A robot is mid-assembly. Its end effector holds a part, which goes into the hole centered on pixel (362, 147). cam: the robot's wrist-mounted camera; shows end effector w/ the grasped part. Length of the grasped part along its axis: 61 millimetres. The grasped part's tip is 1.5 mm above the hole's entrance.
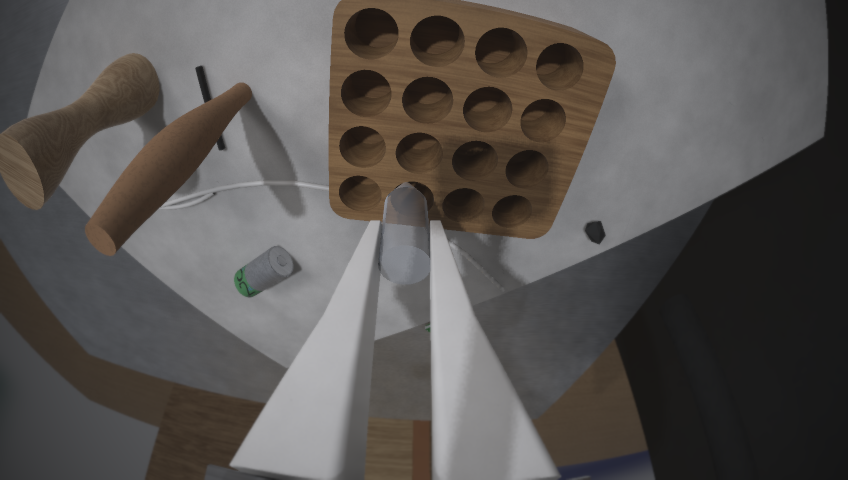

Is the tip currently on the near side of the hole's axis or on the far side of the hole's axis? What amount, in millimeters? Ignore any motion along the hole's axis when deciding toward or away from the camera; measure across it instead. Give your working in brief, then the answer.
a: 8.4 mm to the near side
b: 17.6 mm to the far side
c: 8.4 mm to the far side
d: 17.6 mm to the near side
Tip at x=406, y=186, hole at x=362, y=147
Gap along the axis ≈ 1.5 mm
Pushed straight in, it lands at x=406, y=184
Its miss has a component of 29.5 px to the far side
Scale that way ≈ 1.68 px/mm
Offset = 29.5 / 1.68 = 17.6 mm
So: b
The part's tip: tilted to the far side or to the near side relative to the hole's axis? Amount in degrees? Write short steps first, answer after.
Tip at x=406, y=186
50 mm back along its center line: x=405, y=247
If it were straight, that would be at x=401, y=253
The difference has a component of 5.8 px to the near side
At about 1.77 px/mm, that's 5.8 / 1.77 = 3.3 mm
Its rear end leans asin(3.3 / 50) = 4° that way, so its tip points to the far side
So: far side, 4°
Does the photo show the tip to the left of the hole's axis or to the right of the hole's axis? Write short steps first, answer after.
Tip at x=406, y=186, hole at x=362, y=147
Gap along the axis ≈ 1.5 mm
Pushed straight in, it lands at x=406, y=184
Its miss has a component of 49.8 px right
Scale that way ≈ 1.97 px/mm
Offset = 49.8 / 1.97 = 25.3 mm
So: right
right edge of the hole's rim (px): x=385, y=151
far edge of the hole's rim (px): x=359, y=167
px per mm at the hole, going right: 2.0
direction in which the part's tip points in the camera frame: [-0.03, -0.62, 0.78]
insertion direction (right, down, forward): [0.00, -0.67, 0.74]
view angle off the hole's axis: 29°
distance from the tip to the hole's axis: 30.8 mm
